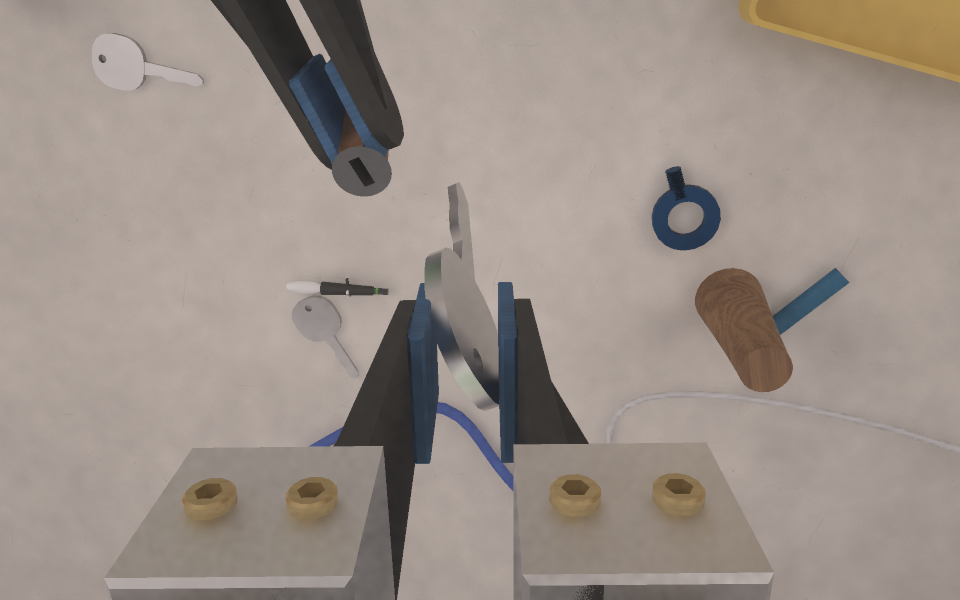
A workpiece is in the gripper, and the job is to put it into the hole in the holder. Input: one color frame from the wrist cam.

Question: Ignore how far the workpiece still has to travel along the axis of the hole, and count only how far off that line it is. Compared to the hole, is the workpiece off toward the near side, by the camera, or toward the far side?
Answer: Toward the far side, 2.2 mm.
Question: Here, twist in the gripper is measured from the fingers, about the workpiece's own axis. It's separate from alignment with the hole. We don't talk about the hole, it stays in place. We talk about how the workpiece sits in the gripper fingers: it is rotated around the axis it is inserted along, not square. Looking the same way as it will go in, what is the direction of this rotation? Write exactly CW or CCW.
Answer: CCW
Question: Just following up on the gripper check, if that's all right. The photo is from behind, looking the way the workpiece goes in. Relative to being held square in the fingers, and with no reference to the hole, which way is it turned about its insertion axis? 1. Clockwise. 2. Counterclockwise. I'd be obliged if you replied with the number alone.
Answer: 2
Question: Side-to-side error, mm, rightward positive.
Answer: 20.4 mm
